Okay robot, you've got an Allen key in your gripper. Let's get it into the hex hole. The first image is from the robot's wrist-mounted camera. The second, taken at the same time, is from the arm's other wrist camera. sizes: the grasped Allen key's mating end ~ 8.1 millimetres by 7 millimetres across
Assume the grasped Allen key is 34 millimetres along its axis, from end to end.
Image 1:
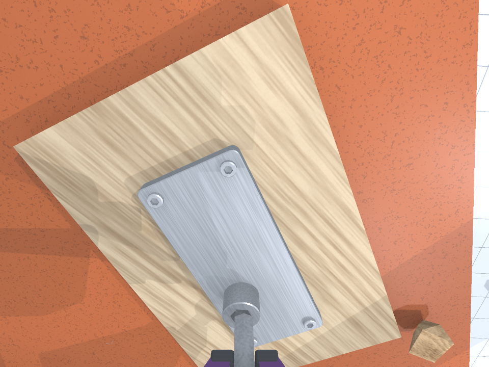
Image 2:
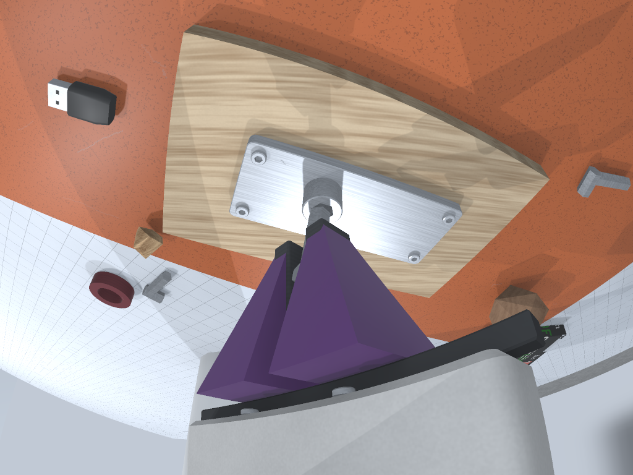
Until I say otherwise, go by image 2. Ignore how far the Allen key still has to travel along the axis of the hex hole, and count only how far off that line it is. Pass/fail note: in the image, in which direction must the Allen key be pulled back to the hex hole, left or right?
Right
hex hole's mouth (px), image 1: (241, 316)
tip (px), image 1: (243, 318)
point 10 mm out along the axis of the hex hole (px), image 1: (241, 339)
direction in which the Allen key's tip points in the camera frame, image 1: [-0.01, -0.53, 0.85]
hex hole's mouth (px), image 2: (322, 211)
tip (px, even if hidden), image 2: (319, 213)
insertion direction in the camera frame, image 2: [0.03, -0.75, 0.66]
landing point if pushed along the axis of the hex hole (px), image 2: (319, 212)
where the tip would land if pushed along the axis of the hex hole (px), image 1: (243, 317)
